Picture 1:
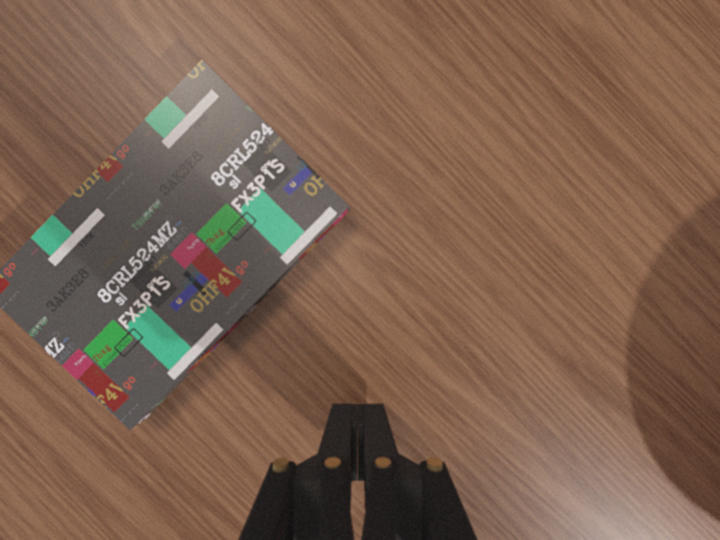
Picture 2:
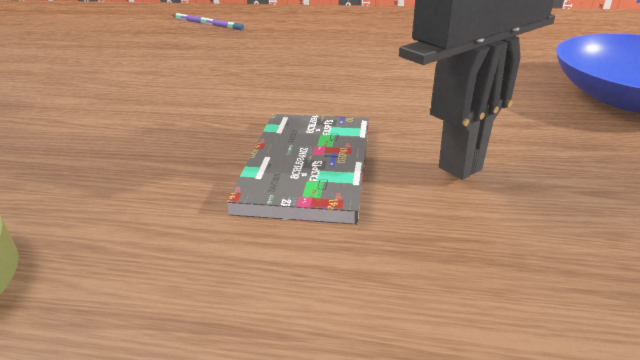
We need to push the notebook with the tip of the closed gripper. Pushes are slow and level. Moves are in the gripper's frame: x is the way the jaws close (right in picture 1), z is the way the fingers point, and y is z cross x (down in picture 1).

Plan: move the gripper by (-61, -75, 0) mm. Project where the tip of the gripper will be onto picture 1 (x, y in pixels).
(214, 253)

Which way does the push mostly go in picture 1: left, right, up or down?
up

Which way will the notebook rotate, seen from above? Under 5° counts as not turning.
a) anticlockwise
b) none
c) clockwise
a
